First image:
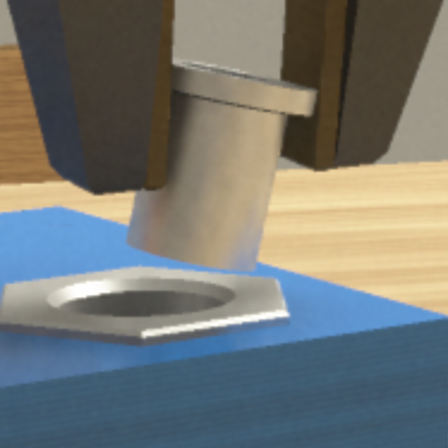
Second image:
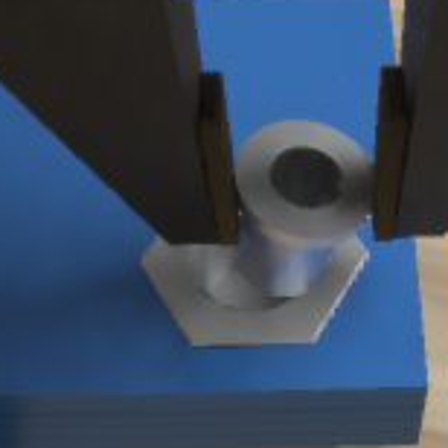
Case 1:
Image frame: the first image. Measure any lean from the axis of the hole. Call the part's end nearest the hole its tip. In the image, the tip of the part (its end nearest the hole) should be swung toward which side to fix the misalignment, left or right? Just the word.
right

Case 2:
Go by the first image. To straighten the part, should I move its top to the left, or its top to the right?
Top to the left

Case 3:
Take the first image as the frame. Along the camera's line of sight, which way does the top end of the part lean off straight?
Away from the camera

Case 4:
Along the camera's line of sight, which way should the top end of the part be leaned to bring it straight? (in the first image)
Toward the camera

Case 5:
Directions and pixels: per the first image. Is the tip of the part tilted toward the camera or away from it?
toward

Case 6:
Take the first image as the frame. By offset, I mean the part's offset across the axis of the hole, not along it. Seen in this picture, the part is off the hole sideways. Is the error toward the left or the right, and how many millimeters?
Toward the right, 4.4 mm

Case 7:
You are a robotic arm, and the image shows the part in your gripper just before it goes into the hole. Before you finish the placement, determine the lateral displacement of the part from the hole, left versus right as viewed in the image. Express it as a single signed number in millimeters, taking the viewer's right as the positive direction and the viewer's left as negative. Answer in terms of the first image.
+4.4 mm
